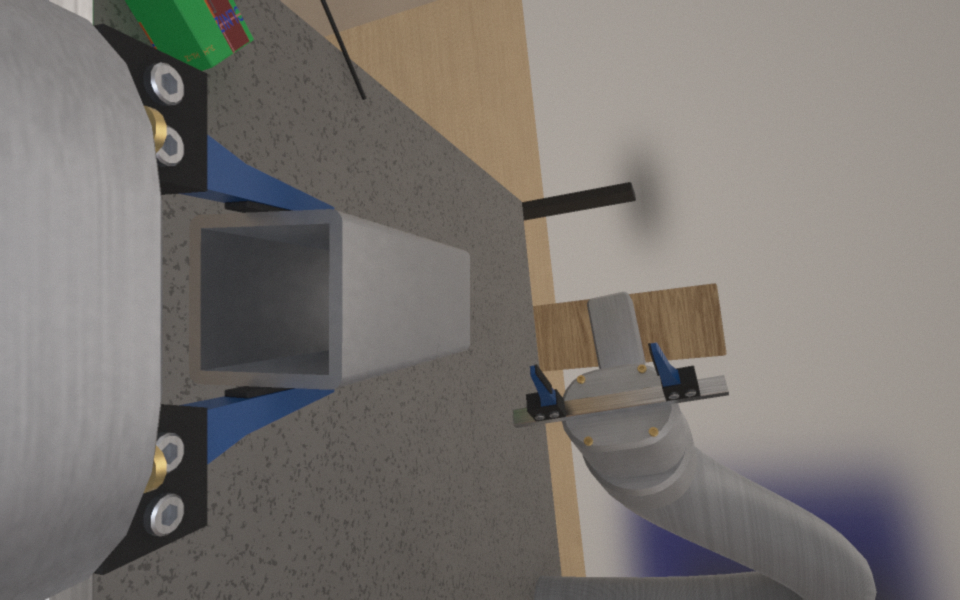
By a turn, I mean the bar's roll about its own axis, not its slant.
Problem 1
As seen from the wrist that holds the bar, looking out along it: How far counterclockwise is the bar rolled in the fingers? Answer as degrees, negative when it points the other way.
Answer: 0.0
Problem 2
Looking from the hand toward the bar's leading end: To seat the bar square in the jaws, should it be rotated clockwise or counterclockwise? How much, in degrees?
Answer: 0.0°
